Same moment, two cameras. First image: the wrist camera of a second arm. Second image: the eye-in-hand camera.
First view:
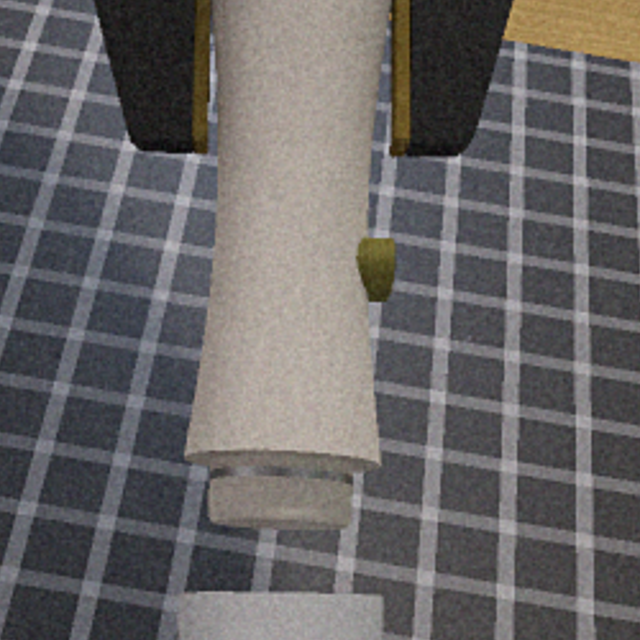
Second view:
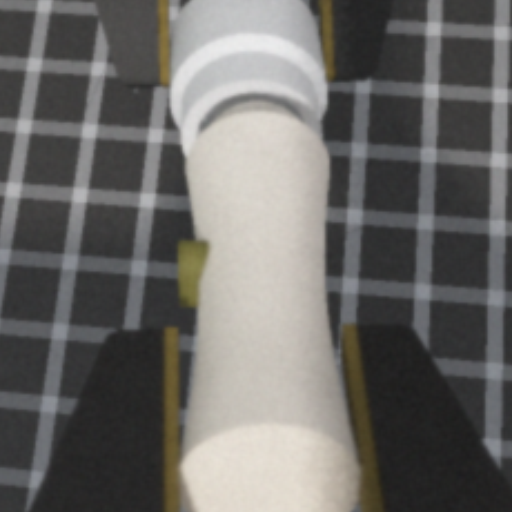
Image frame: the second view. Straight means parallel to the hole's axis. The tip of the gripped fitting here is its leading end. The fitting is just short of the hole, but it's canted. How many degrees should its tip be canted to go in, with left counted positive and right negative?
+2°
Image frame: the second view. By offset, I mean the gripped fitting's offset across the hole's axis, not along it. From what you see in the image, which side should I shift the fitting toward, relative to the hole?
The left
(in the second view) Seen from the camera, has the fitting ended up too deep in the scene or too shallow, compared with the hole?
Too shallow
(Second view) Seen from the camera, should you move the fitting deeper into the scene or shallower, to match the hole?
Deeper
